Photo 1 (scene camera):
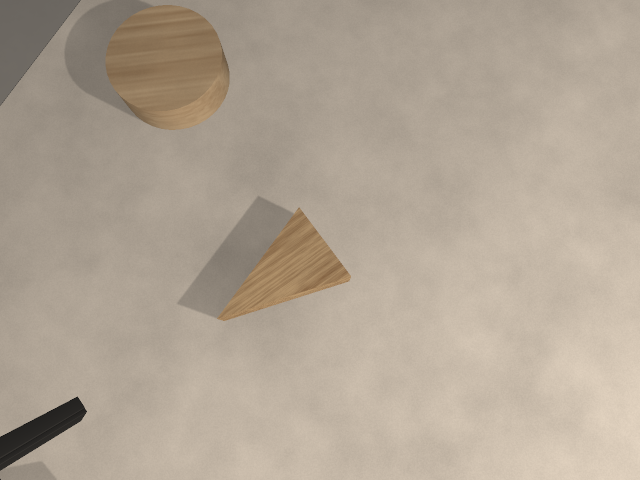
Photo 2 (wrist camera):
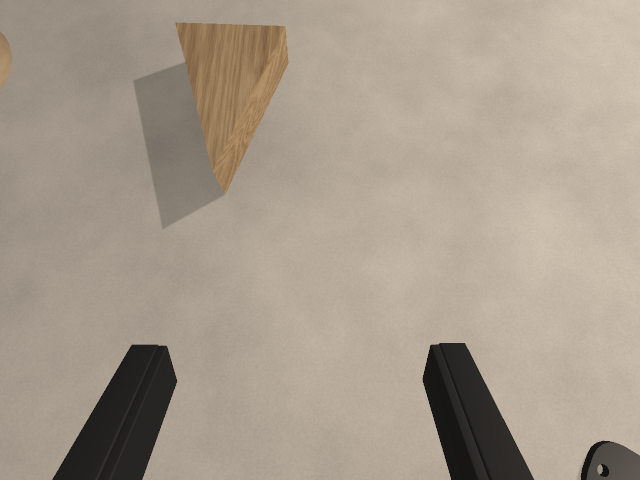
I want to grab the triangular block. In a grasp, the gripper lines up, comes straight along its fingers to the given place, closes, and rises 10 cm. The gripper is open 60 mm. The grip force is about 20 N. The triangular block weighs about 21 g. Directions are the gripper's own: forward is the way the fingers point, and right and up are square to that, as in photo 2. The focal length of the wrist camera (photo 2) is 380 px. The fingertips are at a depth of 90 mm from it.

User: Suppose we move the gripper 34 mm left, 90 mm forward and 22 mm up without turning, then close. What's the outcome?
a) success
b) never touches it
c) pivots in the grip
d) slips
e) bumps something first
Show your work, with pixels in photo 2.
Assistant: Open fingertips: (147, 147) and (295, 148)
Their height above the table: 13 mm
Way in: clear.
The fingers overlap it by 17 mm from their tips.
Width at the pads: 11 mm
Once gripped, the pads press on it about 20° from head-on.
Weight: about 21 g
Center of mass: (230, 86)
The pads can hold that.
Answer: a

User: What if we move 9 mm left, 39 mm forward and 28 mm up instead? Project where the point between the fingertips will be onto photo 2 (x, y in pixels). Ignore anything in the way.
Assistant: (271, 185)

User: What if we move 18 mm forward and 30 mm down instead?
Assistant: (303, 380)

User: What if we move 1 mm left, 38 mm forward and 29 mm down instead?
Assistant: (301, 333)

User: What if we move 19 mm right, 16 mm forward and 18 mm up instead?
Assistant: (378, 262)

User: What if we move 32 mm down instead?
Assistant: (302, 439)

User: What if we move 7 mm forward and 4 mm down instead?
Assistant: (301, 352)

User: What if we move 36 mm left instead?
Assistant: (146, 363)
